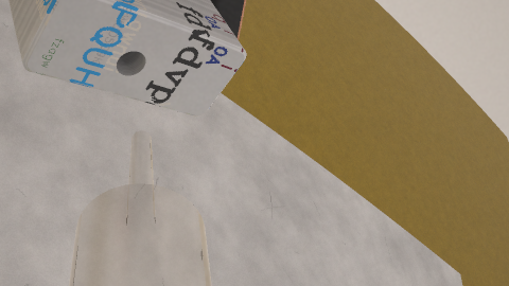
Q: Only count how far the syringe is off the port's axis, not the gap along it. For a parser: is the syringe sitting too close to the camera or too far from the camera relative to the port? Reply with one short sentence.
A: It is too far from the camera.

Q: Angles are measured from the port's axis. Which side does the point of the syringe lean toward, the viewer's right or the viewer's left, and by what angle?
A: The viewer's right, 11.2°

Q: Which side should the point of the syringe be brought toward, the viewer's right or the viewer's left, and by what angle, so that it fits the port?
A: The viewer's left, 11.2°

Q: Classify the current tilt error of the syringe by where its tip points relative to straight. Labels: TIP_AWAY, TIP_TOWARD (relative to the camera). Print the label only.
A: TIP_AWAY

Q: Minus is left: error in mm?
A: -3 mm

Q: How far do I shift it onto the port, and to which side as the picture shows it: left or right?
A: 3 mm to the right
